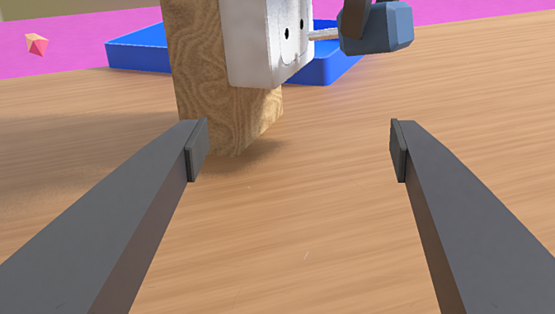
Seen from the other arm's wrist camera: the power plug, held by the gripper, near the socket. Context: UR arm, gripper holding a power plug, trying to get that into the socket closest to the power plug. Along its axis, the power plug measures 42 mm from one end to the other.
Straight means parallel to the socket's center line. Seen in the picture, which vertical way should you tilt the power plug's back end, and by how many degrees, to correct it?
Down, 8°
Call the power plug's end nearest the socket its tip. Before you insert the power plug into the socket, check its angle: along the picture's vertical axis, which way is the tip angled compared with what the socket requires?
Down
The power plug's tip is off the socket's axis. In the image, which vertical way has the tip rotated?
Down
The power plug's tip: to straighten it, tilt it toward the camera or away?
Toward, by 2°.
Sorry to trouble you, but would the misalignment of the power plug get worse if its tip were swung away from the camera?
Yes
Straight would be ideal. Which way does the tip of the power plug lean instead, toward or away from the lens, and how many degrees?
Away from the lens, 2°
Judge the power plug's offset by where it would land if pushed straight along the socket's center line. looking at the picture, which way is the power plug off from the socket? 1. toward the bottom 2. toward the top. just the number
1
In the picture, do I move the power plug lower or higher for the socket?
Move it higher in the picture.
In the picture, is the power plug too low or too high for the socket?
It's too low in the picture.
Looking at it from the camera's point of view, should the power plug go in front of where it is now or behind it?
behind
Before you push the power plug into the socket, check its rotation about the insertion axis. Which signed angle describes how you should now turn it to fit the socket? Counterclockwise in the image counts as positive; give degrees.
+10°
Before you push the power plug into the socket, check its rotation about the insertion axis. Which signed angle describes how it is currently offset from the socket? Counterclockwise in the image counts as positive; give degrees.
-10°
